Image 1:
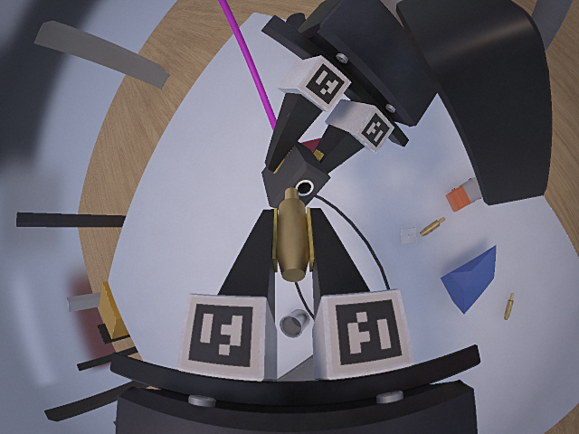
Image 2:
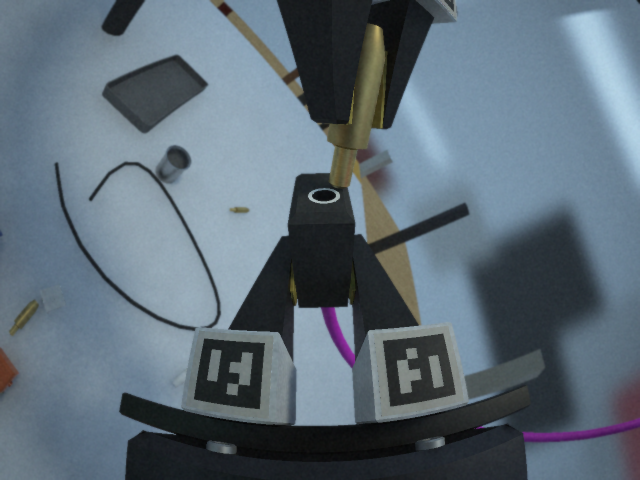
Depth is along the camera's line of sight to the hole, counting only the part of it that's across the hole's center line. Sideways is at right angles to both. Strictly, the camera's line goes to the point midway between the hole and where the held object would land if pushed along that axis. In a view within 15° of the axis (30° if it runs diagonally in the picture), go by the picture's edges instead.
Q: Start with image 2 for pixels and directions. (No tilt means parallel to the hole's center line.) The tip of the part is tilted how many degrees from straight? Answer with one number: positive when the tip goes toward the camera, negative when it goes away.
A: +7°
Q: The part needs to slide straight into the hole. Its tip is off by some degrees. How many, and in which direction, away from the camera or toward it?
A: 7 degrees, toward the camera.
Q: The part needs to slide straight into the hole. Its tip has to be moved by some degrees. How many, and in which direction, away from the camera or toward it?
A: 7 degrees, away from the camera.
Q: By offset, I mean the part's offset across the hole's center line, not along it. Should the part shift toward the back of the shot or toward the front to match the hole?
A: Toward the front
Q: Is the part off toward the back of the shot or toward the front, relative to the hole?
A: Toward the back
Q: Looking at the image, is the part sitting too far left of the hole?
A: No
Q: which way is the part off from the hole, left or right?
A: right
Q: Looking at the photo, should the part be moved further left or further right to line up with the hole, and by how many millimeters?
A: Further left, 3.6 mm
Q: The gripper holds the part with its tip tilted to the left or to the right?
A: The tip is tilted to the left.
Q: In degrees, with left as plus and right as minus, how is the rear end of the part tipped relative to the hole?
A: -10°
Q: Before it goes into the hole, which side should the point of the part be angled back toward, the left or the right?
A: It should be angled back toward the right.
